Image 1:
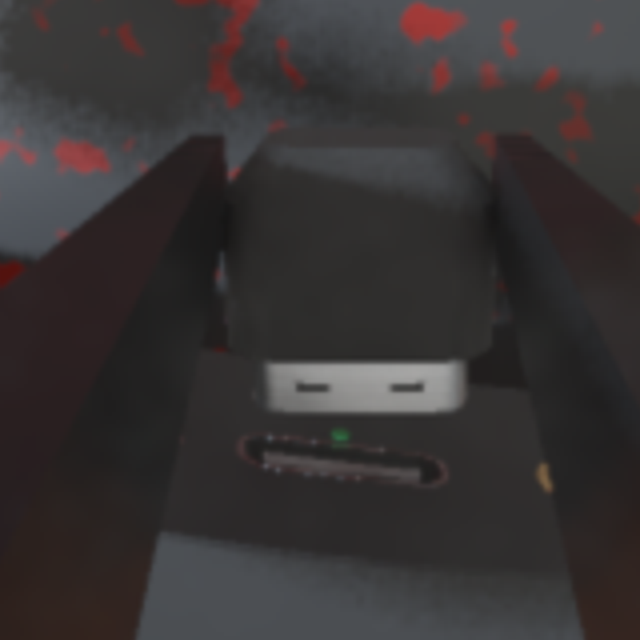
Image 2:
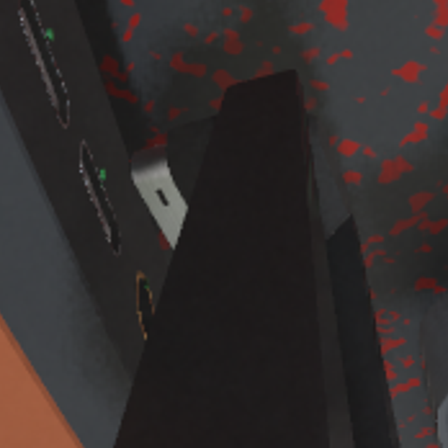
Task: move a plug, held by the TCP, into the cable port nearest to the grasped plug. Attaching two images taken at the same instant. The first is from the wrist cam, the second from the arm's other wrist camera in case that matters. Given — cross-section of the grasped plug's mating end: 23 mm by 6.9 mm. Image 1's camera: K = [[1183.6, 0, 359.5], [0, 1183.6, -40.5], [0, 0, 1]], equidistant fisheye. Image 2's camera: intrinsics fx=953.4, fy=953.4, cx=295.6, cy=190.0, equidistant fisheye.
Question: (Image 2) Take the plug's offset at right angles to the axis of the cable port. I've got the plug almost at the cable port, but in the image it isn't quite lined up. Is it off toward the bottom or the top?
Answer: bottom
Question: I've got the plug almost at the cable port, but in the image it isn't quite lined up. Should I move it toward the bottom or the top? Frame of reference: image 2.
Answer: top
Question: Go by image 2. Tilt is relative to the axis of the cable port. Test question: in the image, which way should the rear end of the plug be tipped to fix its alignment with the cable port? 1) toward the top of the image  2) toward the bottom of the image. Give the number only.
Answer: 2
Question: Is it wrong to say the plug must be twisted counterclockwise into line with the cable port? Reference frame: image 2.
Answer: No
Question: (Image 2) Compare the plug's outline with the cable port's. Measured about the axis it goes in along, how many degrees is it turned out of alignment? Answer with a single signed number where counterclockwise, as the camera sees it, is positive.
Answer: -3 degrees
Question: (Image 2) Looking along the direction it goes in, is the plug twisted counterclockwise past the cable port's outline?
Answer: No.
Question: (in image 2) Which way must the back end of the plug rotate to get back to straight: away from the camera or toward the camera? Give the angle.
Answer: Away from the camera, 10°
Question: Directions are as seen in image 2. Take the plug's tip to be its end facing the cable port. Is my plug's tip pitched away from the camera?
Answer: Yes.
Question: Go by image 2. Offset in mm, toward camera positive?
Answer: 3 mm
